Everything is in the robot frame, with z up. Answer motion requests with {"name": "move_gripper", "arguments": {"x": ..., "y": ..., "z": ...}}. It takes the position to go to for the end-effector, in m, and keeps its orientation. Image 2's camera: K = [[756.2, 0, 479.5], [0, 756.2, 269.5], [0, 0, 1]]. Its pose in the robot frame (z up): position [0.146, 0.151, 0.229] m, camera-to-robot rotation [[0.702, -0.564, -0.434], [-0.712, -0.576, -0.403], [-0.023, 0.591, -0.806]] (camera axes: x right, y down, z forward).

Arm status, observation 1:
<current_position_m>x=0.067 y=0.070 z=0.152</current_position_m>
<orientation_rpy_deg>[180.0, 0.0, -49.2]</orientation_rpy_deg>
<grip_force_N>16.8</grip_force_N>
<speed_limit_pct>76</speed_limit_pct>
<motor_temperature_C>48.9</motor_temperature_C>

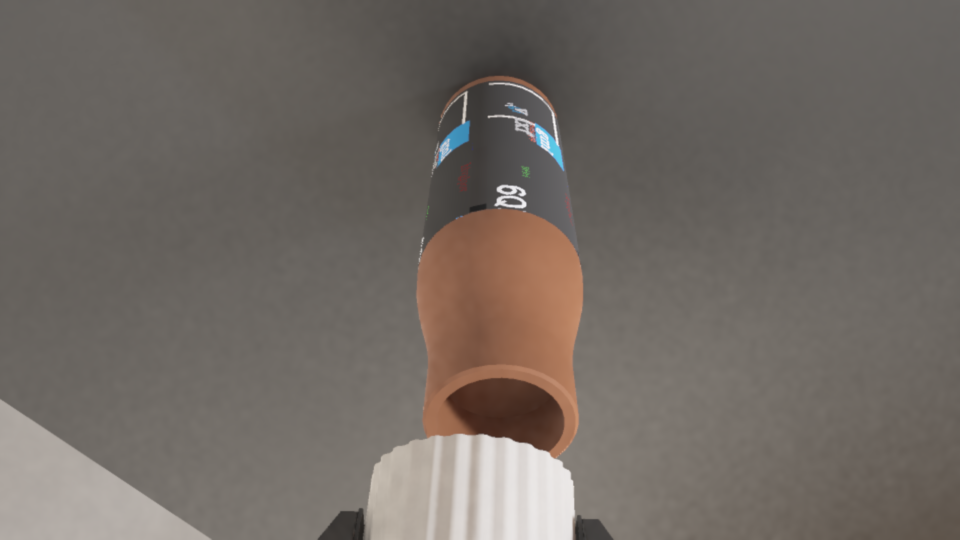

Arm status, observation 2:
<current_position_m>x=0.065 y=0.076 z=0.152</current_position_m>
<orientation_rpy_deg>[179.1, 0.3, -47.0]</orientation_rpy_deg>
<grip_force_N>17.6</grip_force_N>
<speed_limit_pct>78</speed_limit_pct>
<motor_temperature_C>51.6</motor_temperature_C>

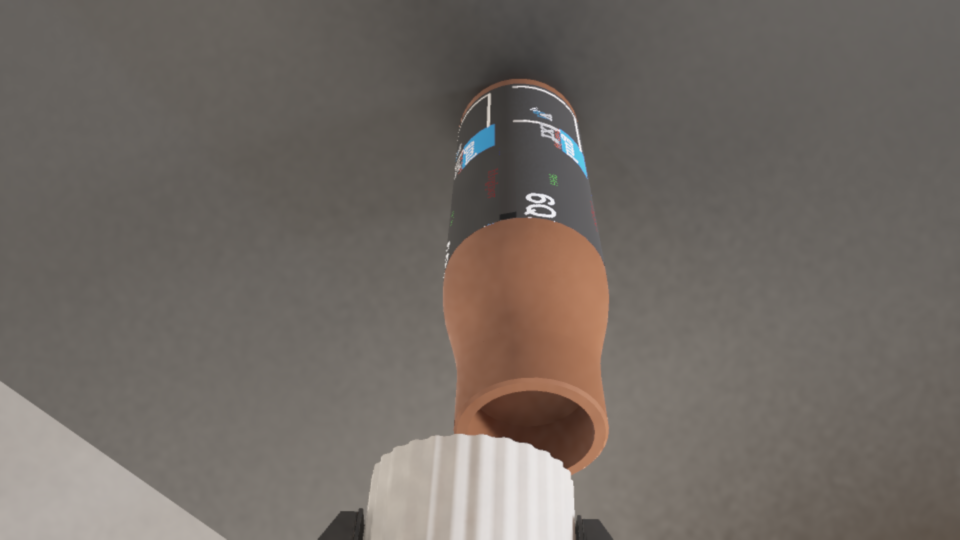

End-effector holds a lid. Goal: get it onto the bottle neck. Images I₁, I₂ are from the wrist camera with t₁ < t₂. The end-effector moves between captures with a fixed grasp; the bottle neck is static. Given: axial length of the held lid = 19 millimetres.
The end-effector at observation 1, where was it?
x=0.067 y=0.070 z=0.152

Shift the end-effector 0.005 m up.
{"name": "move_gripper", "arguments": {"x": 0.065, "y": 0.076, "z": 0.157}}

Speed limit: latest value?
78%
